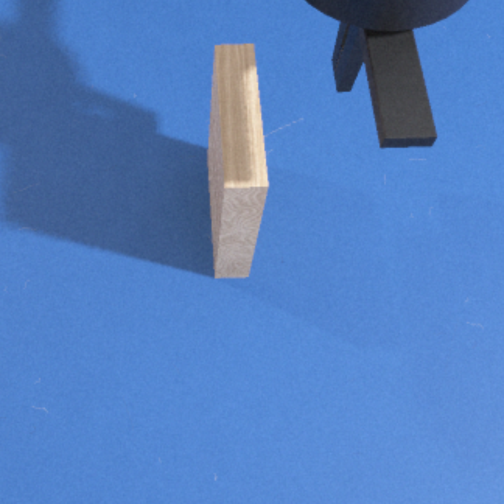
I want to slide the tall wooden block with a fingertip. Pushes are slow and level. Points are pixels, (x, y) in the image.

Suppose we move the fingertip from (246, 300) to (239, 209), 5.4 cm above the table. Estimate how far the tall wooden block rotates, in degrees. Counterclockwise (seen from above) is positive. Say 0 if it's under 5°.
0
